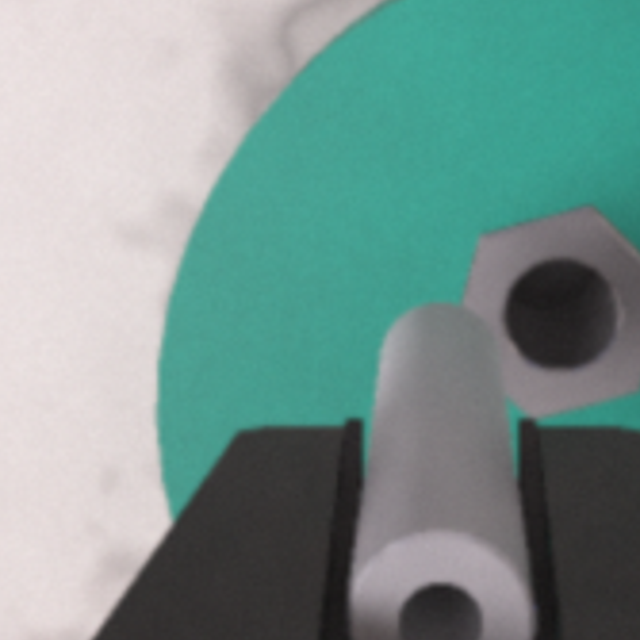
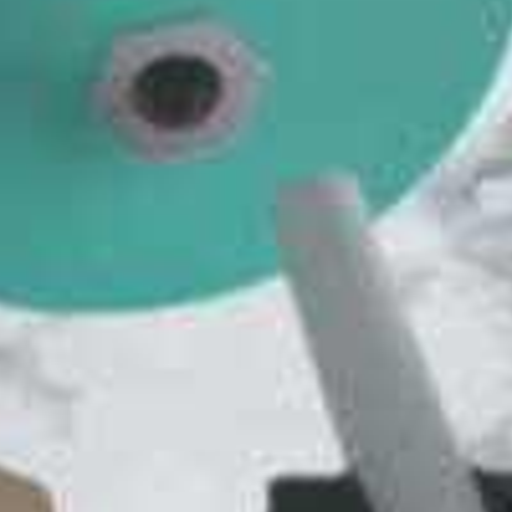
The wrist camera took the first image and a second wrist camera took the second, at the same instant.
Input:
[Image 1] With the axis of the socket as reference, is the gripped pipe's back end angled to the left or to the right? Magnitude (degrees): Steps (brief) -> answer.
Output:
Tip at x=440, y=360
50 mm back along its center line: x=440, y=566
If it were straight, that would be at x=440, y=566
The difference has a component of 0.0 px to the left
At about 18.81 px/mm, that's 0.0 / 18.81 = 0.0 mm
Its back end leans asin(0.0 / 50) = 0° that way
Answer: 0 degrees
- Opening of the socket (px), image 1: x=561, y=315
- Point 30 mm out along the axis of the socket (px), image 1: x=585, y=397
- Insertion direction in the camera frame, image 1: [0.00, -0.17, 0.99]
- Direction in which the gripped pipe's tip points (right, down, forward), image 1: [0.00, -0.17, 0.99]
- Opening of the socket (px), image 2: x=176, y=93
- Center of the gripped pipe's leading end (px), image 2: x=313, y=207
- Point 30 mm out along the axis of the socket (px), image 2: x=227, y=285
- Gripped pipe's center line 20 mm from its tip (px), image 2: x=365, y=353
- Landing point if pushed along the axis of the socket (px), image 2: x=274, y=94
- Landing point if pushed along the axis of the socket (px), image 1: x=440, y=313
